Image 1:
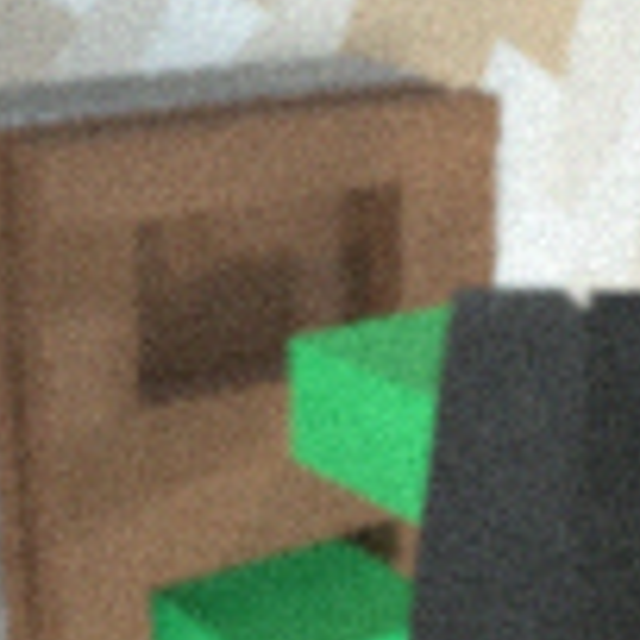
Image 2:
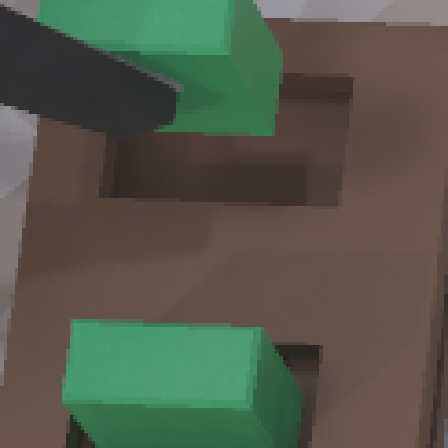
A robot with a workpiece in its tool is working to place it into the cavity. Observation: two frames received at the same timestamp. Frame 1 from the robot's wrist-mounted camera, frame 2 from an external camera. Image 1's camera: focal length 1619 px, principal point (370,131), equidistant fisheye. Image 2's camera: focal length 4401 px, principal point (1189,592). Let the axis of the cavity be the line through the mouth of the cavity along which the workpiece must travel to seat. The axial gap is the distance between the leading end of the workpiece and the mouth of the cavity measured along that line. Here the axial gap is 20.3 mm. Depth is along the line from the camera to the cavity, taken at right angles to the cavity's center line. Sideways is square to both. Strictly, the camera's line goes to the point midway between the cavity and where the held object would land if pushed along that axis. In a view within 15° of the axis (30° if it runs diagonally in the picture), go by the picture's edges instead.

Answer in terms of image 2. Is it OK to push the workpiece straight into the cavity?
Yes. It's lined up and straight, so guide it straight in.
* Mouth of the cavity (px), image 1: (275,292)
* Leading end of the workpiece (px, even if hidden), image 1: (396,370)
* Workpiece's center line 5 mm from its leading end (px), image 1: (430,384)
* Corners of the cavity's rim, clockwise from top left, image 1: (134,222), (401,181), (399,352), (140,411)
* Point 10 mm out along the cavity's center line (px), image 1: (333,315)
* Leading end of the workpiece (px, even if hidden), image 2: (186,94)
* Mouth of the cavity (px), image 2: (226,136)
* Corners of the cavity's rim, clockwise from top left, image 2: (116,66), (353,76), (338,207), (98,197)
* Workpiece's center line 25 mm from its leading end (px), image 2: (138,13)
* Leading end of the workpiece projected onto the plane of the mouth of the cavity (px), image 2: (222,155)
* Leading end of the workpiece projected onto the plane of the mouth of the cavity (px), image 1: (273,318)
